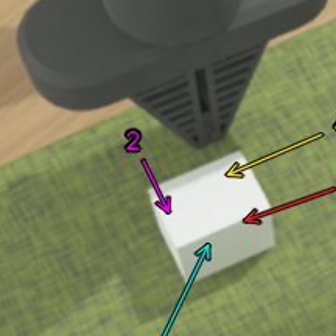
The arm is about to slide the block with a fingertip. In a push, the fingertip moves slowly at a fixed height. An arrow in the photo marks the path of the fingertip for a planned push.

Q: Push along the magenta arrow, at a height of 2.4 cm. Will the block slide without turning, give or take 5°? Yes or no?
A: No
